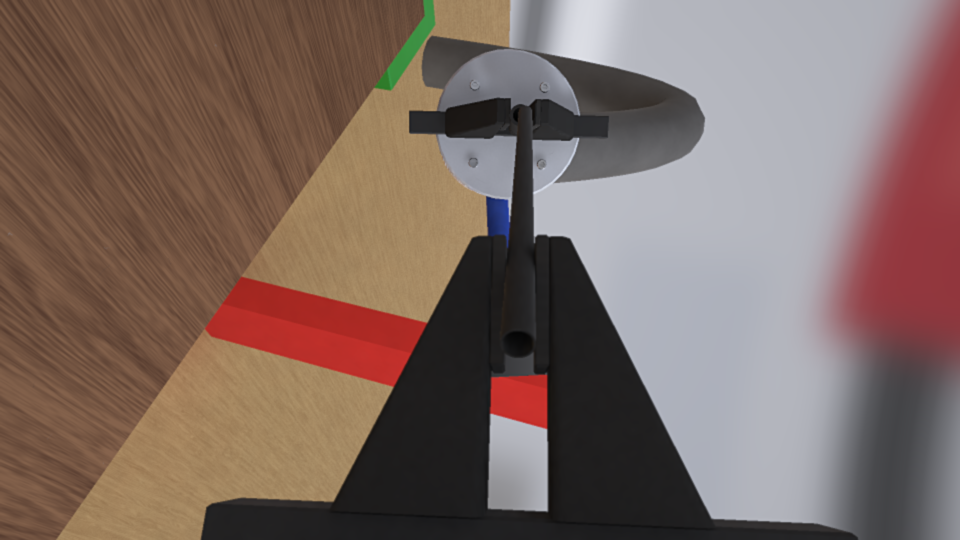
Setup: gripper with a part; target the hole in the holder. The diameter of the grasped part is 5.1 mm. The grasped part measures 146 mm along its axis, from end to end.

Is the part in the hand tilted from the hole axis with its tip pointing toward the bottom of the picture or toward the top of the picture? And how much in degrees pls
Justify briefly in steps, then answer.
Tip at (525, 112)
50 mm back along its center line: (524, 149)
If it were straight, that would be at (532, 89)
The difference has a component of 59.3 px toward the bottom of the picture
At about 3.54 px/mm, that's 59.3 / 3.54 = 16.8 mm
Its back end leans asin(16.8 / 50) = 20° that way, so its tip points toward the top of the picture
So: 20 deg up
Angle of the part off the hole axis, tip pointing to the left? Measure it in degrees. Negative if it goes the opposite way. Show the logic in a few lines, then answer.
Tip at (525, 112)
50 mm back along its center line: (524, 149)
If it were straight, that would be at (532, 89)
The difference has a component of 6.8 px to the left
At about 3.44 px/mm, that's 6.8 / 3.44 = 2.0 mm
Its back end leans asin(2.0 / 50) = 2° that way, so its tip points to the right
So: -2
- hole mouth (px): (520, 115)
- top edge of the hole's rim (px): (520, 107)
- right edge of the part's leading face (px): (532, 112)
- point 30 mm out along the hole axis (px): (523, 103)
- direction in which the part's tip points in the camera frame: [0.08, -0.48, 0.87]
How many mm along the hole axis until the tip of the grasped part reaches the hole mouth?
Hard to tell from nearly end-on: roughly 0 to 10 mm. A look from the side would settle it.
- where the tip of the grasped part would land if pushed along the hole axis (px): (525, 113)
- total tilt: 20 deg
